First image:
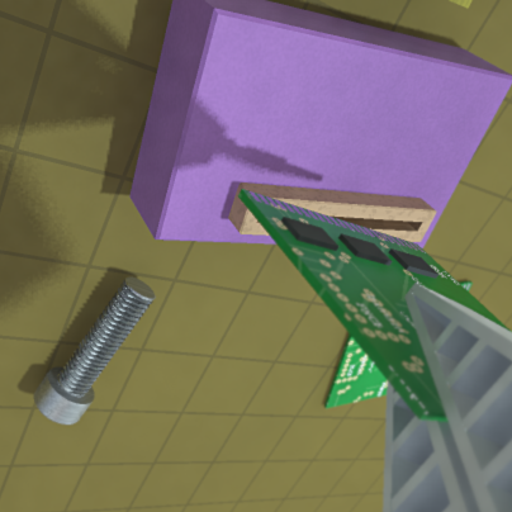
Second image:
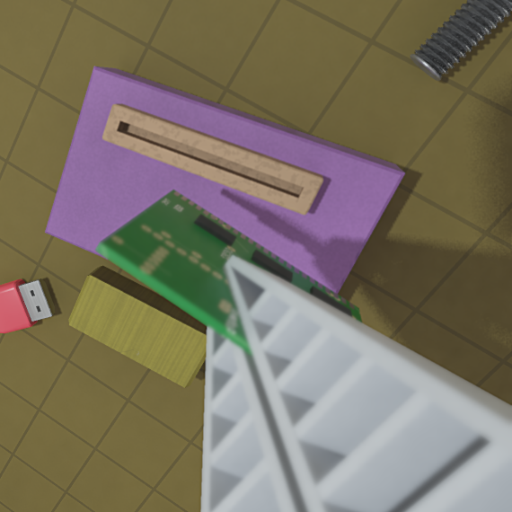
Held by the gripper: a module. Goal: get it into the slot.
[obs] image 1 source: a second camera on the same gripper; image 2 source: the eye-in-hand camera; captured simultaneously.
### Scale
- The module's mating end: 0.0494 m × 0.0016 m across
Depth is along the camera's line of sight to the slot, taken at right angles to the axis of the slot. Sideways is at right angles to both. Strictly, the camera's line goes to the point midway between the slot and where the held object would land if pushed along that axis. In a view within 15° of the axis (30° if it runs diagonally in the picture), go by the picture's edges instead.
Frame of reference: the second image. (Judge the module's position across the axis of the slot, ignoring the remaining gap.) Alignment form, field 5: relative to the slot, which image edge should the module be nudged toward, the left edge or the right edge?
Left edge
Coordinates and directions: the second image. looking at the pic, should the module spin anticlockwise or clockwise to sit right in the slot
anticlockwise
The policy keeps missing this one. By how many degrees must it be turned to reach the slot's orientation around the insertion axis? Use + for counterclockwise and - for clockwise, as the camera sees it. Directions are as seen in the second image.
11.4°
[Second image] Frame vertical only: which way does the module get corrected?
Toward the top
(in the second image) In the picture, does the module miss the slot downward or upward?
It misses downward in the picture.
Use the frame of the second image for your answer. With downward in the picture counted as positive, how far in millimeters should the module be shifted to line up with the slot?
-17.8 mm
